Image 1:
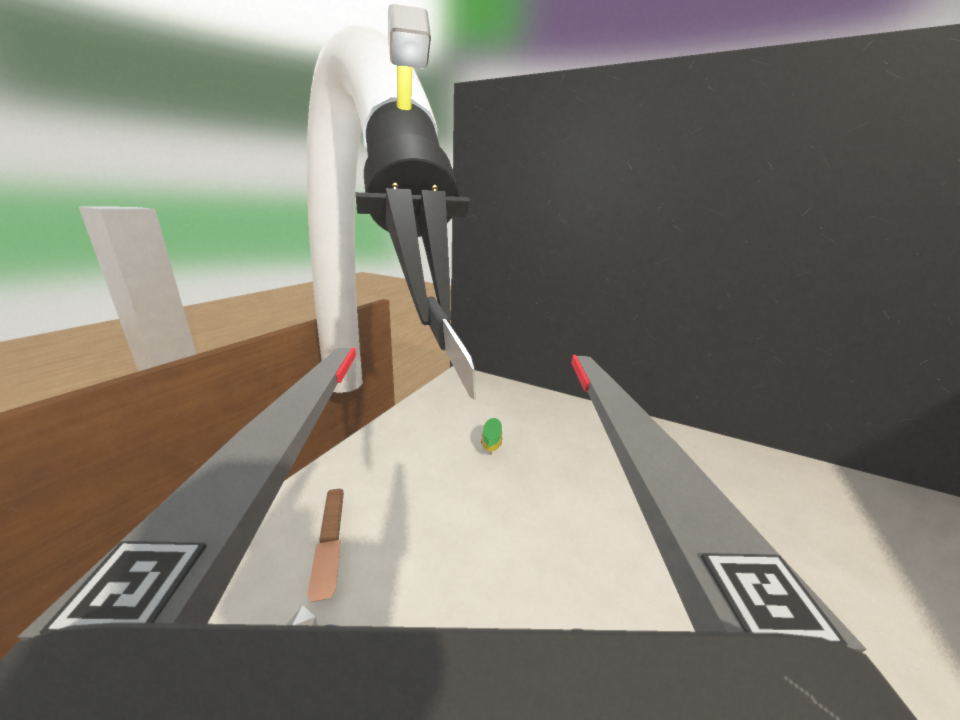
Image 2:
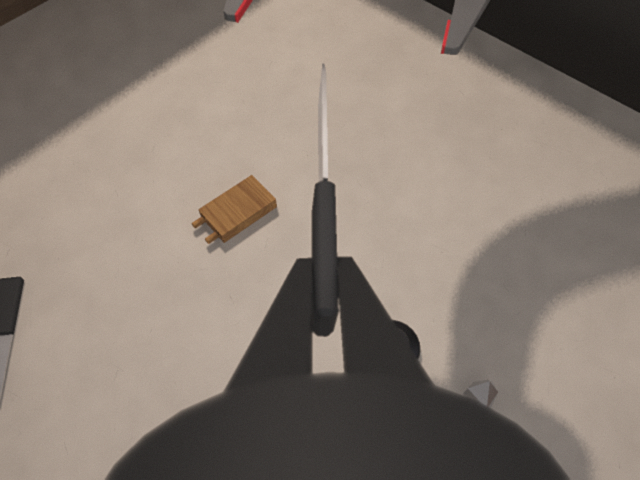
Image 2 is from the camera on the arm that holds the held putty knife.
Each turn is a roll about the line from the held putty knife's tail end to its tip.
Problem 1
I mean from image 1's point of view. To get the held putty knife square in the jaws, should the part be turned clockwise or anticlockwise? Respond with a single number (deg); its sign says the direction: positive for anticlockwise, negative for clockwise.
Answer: -6.0

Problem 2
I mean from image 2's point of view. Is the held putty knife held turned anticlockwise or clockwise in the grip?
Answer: clockwise

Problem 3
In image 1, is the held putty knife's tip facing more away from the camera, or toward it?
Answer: toward

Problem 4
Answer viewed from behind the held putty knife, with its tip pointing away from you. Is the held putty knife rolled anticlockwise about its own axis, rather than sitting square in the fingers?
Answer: no

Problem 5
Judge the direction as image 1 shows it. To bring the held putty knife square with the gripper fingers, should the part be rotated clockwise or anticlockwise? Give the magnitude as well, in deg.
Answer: clockwise, 6.0°

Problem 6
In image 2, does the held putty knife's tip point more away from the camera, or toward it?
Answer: away
